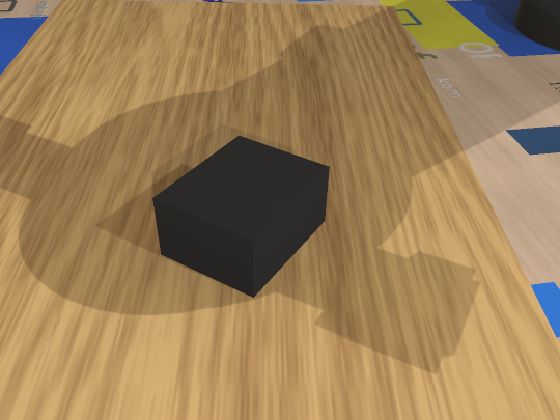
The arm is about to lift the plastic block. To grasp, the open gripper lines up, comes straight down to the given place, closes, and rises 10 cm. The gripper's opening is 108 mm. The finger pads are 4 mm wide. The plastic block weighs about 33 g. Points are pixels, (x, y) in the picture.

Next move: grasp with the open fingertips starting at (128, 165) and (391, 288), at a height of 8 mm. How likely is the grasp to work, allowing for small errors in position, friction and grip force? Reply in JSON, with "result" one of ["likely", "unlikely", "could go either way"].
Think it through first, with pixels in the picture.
Way in: clear.
The fingers overlap it by 15 mm from their tips.
Width at the pads: 36 mm
Once gripped, the pads press on it head-on.
Weight: about 33 g
Center of mass: (245, 210), 1 mm horizontally from the middle of where it's gripped
The pads can hold that.
Answer: {"result": "likely"}
